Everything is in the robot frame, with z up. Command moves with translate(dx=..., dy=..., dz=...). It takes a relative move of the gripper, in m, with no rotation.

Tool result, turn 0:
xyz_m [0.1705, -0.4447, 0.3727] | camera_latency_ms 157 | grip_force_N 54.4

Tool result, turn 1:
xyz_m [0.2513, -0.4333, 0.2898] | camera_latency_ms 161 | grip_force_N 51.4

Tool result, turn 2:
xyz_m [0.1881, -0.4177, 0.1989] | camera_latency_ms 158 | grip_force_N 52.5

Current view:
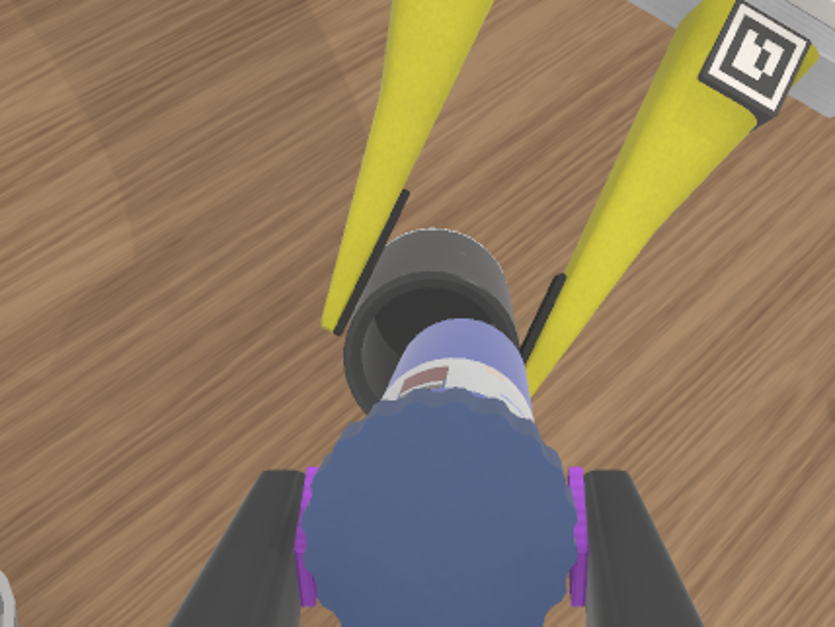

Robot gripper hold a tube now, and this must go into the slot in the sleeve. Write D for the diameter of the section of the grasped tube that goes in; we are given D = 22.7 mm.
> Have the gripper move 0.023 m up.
translate(dx=0.0000, dy=0.0000, dz=0.0230)
